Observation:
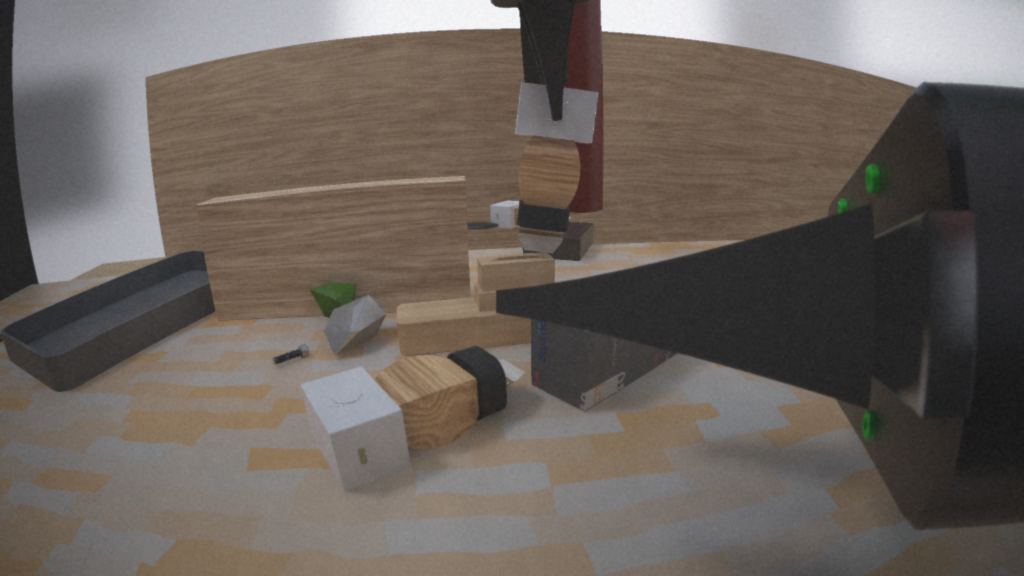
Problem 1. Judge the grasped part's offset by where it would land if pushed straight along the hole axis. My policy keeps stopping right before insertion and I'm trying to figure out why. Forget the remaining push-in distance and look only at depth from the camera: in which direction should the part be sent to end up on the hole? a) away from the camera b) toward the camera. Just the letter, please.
b

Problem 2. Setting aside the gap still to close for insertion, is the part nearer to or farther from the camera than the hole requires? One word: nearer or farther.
farther

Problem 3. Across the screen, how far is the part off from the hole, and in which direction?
11.3 mm to the right

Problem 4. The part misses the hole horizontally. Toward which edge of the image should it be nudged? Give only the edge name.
left

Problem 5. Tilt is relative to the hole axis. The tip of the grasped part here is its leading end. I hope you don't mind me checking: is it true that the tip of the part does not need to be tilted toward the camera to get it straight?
Yes

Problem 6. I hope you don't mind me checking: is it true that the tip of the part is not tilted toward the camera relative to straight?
No

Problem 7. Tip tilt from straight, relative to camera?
2° toward the camera.

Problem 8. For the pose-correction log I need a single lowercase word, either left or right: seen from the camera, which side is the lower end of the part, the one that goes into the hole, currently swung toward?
left

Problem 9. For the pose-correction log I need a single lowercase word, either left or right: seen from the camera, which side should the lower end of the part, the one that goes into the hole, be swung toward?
right
